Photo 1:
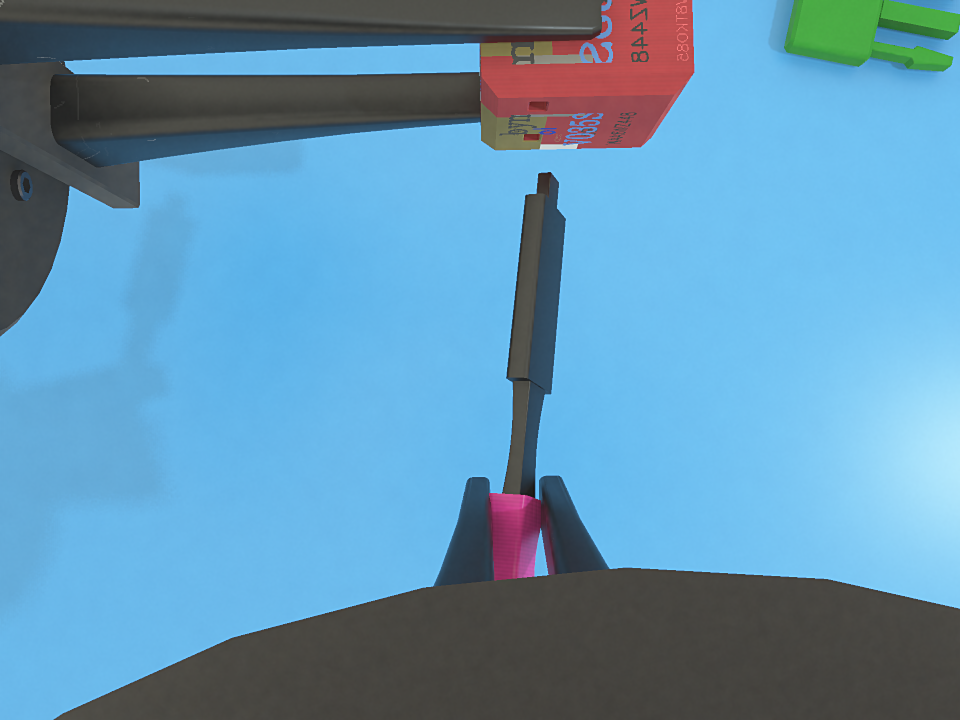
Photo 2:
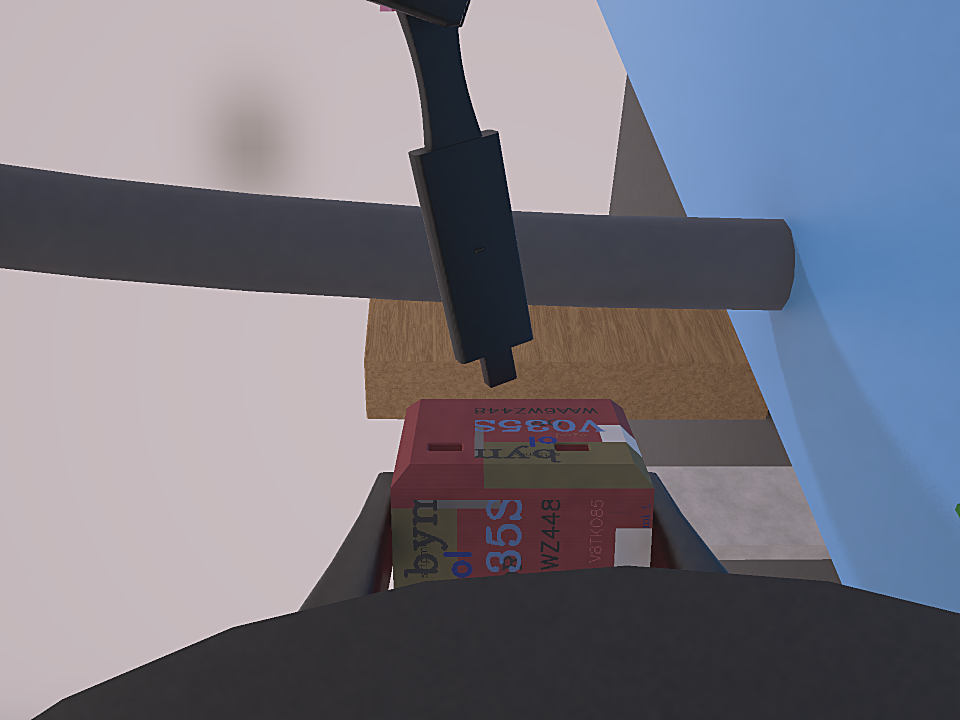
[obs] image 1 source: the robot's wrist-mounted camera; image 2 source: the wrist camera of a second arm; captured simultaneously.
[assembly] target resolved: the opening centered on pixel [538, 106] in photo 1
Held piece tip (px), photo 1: [548, 177]
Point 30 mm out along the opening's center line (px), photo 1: [543, 327]
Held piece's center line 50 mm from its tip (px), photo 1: [515, 532]
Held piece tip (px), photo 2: [500, 380]
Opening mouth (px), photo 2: [445, 446]
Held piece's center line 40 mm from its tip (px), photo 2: [436, 55]
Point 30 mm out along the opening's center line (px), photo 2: [442, 208]
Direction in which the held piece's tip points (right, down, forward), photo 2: [0.18, 0.89, 0.41]
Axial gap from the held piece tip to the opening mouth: 8.2 mm
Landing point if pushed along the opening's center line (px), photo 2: [500, 441]
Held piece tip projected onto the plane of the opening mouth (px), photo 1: [547, 121]
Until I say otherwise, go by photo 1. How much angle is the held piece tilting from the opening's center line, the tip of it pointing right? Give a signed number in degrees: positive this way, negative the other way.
6
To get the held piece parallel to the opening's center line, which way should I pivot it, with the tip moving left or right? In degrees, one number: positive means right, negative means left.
-6
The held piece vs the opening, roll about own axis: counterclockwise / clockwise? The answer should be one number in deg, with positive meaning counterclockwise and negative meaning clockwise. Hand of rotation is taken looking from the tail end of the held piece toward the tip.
23
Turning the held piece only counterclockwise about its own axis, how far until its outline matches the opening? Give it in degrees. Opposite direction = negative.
-23
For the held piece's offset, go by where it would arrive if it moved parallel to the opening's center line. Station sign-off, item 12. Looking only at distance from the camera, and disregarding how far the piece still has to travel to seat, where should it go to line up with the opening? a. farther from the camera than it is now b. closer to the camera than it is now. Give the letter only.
b
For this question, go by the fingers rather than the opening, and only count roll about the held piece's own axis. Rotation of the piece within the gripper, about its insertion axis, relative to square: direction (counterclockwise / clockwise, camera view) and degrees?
counterclockwise, 23°
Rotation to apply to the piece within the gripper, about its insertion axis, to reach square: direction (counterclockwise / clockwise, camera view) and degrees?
clockwise, 23°
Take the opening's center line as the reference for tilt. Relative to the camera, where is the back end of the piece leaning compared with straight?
Toward the camera
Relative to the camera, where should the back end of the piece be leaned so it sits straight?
Away from the camera
